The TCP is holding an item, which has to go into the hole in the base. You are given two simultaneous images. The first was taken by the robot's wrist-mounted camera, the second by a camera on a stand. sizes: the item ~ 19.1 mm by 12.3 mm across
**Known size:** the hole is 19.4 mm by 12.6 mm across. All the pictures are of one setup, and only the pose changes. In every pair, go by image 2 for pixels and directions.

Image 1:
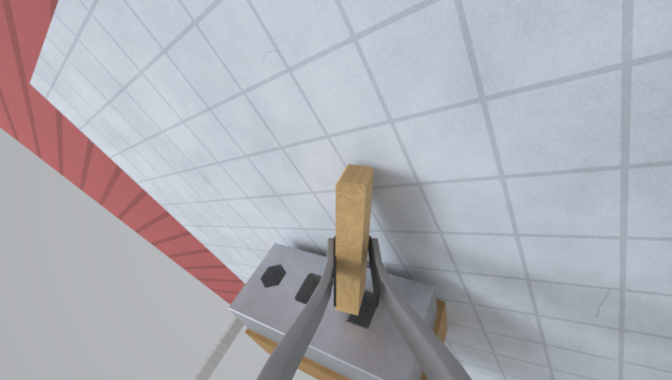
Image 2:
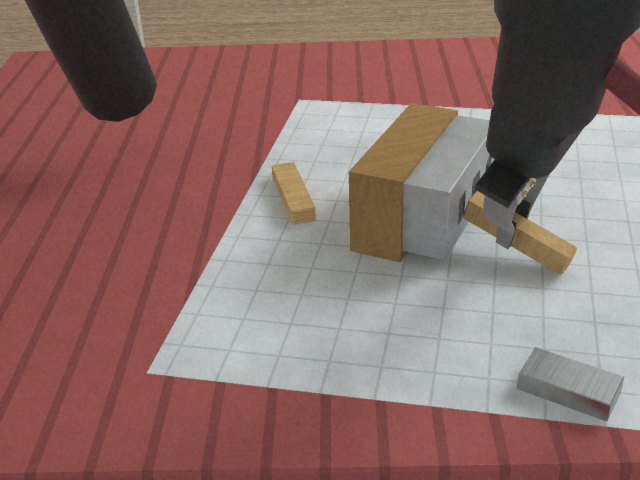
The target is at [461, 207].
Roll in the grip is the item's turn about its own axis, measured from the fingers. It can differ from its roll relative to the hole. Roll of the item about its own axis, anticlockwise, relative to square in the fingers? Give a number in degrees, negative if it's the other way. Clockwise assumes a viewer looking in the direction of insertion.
-16
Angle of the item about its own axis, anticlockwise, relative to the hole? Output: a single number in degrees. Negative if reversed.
12
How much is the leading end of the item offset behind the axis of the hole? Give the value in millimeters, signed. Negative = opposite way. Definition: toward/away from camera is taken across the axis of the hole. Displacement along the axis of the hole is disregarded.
6.5

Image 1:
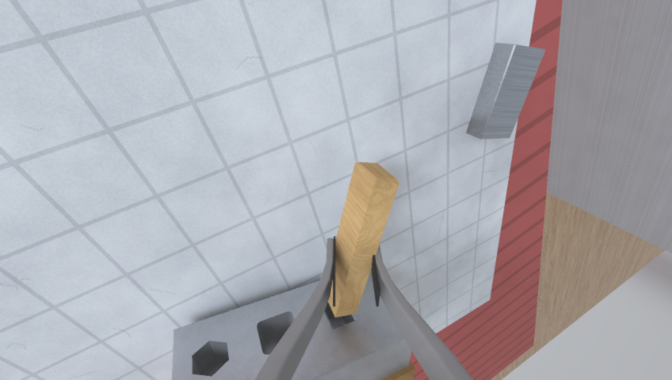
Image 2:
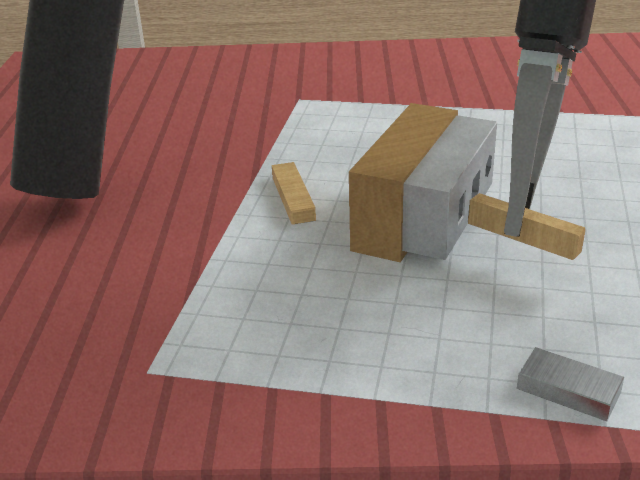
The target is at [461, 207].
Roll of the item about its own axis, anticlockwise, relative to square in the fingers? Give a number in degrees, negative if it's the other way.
22
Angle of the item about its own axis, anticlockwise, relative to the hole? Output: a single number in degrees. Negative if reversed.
-3
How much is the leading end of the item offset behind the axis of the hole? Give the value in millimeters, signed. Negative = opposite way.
-1.1

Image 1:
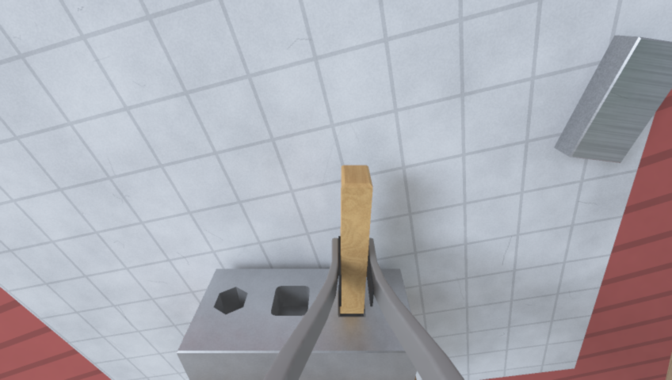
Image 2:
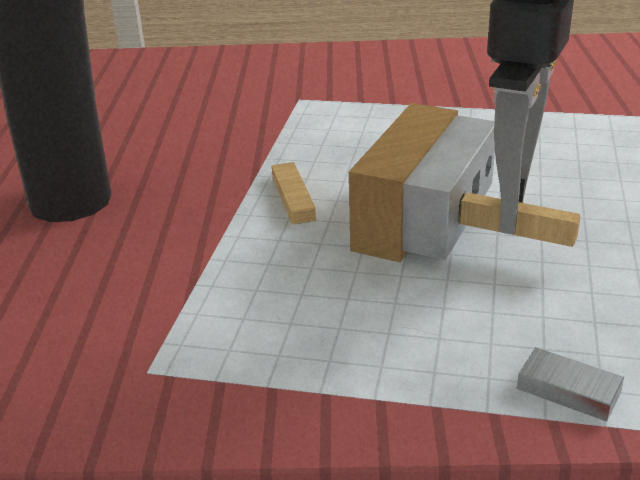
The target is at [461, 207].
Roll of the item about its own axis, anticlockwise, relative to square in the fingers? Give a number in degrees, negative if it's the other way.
0
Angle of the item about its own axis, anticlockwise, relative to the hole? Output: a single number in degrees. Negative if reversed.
0
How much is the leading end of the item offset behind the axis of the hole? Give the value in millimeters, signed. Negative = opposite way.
0.0

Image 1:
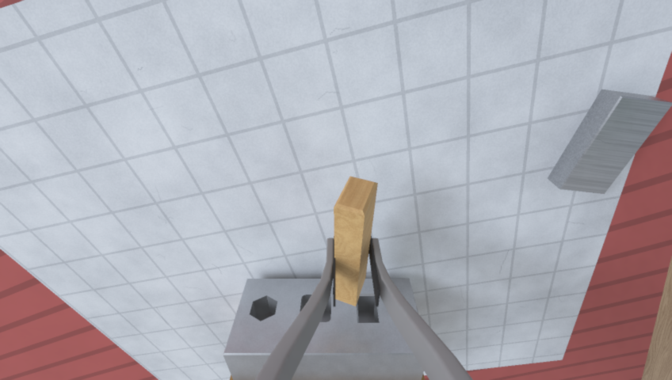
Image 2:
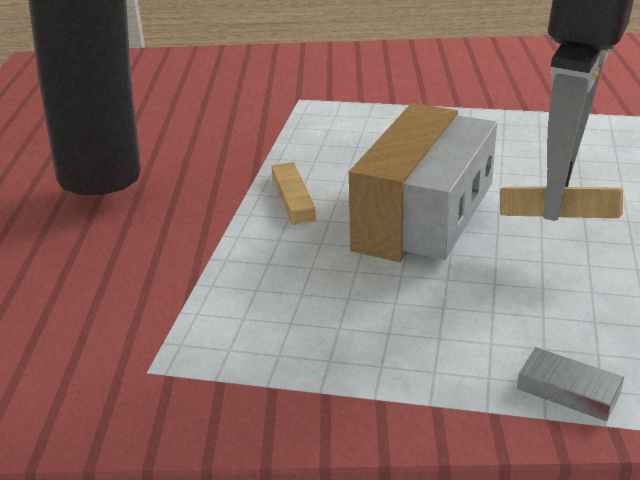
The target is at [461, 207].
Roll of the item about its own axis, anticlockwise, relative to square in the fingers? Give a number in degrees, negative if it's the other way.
-21
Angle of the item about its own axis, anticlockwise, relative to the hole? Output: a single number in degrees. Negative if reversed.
-21
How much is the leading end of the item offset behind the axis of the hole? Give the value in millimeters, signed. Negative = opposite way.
7.6

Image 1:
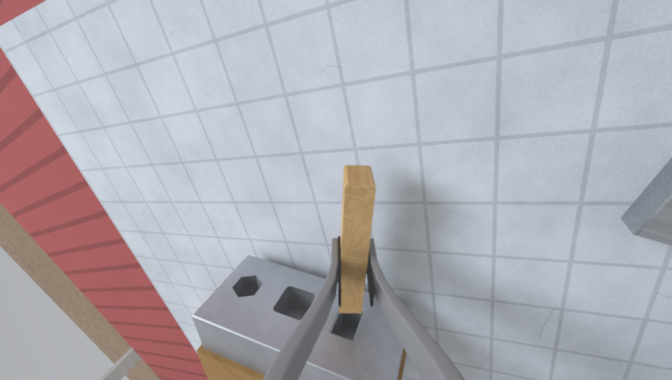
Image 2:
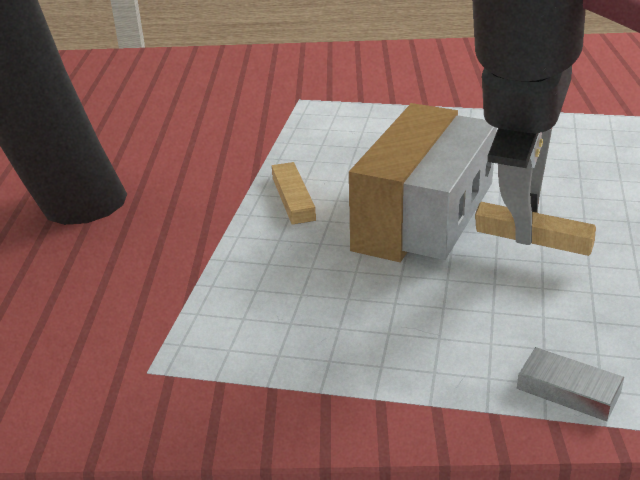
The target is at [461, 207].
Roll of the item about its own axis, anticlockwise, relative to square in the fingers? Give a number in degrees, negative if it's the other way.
0
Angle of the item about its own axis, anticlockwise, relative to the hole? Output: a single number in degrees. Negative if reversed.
21
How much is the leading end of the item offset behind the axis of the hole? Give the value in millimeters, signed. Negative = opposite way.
3.6

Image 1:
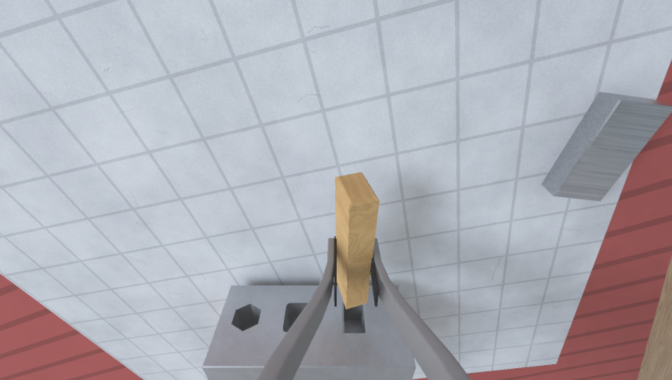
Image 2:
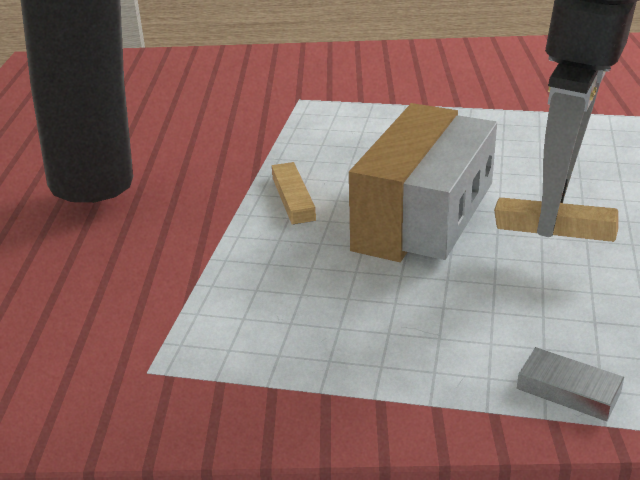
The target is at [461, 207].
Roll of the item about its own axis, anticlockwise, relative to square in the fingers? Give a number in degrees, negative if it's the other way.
17
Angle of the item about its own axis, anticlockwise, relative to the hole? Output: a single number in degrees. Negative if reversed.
17
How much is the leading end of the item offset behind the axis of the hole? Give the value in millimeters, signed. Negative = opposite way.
2.3
